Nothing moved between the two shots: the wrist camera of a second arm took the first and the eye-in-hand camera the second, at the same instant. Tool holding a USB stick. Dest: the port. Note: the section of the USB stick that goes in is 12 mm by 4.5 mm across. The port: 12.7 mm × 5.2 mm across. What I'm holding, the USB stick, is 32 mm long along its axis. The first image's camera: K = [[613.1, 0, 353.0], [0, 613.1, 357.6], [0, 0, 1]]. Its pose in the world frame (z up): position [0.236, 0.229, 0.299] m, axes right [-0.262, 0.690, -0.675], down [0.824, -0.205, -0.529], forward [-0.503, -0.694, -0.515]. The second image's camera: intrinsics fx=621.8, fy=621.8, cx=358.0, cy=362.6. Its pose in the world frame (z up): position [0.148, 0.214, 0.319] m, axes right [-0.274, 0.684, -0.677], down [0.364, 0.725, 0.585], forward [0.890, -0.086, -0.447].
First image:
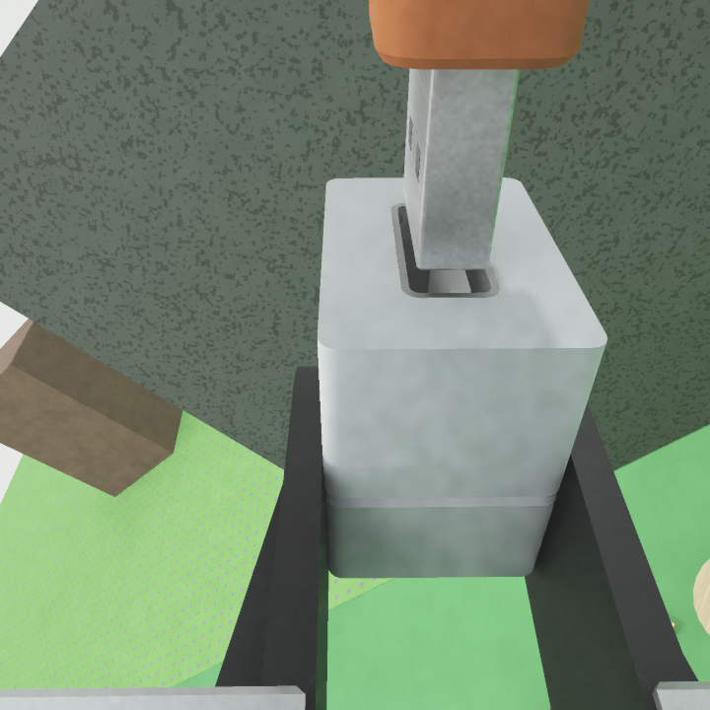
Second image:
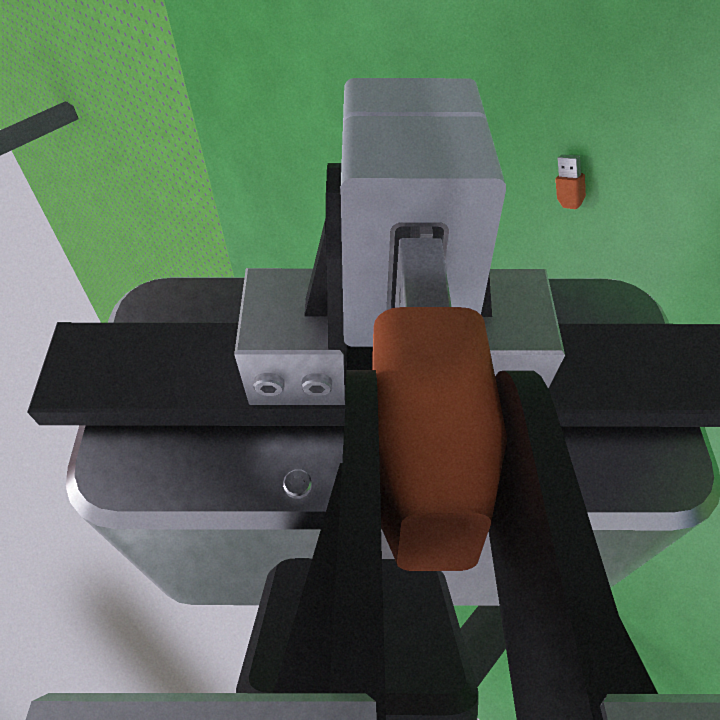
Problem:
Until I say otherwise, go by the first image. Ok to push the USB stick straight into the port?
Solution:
Yes. It's lined up and straight, so slide it straight in.
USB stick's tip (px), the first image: (441, 228)
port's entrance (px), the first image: (439, 244)
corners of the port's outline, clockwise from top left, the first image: (396, 206), (462, 206), (493, 293), (410, 293)
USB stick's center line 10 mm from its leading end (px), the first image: (456, 75)
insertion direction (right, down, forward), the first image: [0.00, 0.78, 0.62]
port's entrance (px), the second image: (415, 273)
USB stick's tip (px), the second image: (416, 280)
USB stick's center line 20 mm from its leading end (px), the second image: (430, 424)
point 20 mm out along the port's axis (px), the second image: (429, 413)
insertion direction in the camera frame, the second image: [0.00, -0.74, 0.67]
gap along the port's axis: 1.3 mm
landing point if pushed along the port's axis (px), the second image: (415, 273)
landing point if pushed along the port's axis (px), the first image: (439, 244)
